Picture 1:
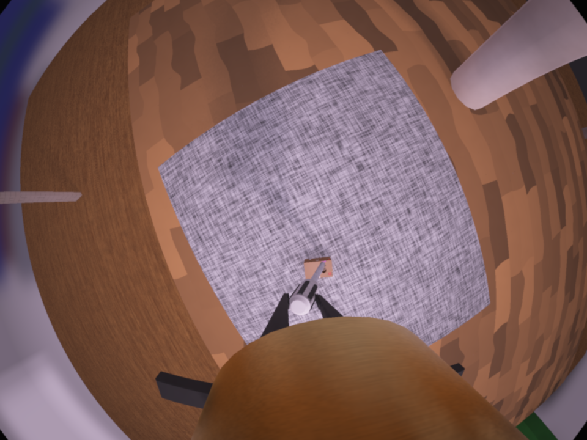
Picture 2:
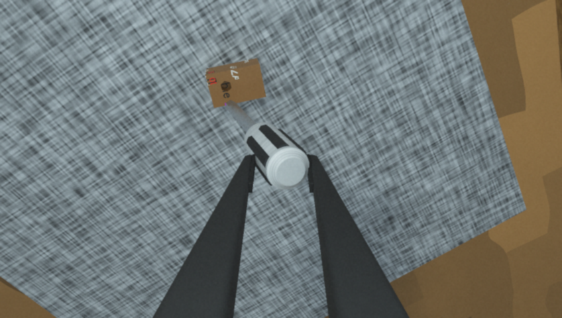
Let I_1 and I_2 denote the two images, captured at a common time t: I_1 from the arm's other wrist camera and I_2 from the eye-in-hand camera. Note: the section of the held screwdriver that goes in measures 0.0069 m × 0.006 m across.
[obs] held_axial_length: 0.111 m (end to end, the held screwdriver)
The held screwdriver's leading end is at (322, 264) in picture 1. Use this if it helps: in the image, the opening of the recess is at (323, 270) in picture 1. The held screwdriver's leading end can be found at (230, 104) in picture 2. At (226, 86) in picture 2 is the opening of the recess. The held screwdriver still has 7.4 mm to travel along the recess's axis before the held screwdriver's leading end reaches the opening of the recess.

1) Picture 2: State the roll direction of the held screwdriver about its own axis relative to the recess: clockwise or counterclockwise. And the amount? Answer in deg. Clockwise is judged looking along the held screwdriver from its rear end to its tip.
10 degrees clockwise
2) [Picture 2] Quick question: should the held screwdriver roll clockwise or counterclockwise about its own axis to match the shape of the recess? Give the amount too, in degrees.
10 degrees counterclockwise
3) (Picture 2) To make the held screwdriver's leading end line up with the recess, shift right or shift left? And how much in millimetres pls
2.1 mm left
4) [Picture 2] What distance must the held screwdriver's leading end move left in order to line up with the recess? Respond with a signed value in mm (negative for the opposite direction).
2.1
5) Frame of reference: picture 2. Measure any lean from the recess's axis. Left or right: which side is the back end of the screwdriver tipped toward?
Right
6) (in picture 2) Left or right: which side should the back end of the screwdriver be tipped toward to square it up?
Left
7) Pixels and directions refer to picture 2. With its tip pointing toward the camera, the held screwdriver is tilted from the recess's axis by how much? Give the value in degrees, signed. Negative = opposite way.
-4
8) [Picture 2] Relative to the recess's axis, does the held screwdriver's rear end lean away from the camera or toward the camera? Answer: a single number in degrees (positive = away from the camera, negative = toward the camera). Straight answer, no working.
-4
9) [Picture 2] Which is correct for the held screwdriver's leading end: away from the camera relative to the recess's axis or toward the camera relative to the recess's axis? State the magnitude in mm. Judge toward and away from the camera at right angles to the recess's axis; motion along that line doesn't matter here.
10.3 mm away
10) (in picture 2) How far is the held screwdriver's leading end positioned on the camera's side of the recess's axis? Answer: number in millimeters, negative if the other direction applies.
-10.3
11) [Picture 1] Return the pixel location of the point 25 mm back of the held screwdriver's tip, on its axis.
(319, 270)
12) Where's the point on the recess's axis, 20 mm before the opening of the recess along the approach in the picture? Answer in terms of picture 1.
(324, 275)
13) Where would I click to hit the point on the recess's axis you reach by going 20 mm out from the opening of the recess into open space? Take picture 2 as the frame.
(226, 94)
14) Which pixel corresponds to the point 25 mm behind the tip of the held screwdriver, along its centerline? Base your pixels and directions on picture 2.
(239, 114)
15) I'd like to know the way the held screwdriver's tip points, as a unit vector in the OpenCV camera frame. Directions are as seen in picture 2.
[-0.33, -0.36, 0.88]
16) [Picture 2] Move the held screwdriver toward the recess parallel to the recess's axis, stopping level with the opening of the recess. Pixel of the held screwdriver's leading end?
(230, 101)
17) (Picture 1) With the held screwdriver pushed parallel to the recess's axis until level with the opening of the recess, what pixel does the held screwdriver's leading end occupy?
(322, 262)
